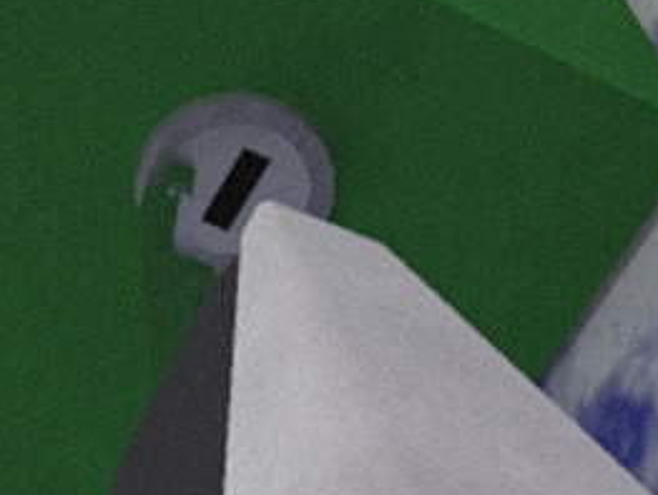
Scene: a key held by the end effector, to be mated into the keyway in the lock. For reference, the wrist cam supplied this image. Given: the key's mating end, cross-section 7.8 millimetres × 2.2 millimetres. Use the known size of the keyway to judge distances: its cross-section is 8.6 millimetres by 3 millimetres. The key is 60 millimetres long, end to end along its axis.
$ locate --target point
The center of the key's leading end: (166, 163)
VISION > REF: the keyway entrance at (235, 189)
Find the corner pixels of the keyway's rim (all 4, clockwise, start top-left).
(243, 146), (272, 159), (227, 232), (199, 220)
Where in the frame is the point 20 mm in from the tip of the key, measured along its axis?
(179, 277)
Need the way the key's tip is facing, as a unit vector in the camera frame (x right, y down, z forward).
[-0.13, -0.32, 0.94]
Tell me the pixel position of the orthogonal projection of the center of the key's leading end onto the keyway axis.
(235, 191)
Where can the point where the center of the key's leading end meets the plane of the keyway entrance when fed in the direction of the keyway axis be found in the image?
(166, 161)
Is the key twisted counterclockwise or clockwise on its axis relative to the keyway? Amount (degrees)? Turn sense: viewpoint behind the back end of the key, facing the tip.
2.0° counterclockwise
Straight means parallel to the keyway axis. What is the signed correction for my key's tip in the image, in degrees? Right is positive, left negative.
2.4°
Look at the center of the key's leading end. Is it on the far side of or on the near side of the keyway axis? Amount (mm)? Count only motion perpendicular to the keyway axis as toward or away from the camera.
3.5 mm to the near side
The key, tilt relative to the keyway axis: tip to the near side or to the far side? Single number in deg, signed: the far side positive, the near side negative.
2.7
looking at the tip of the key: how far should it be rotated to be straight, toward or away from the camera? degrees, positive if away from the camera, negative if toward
-2.7°
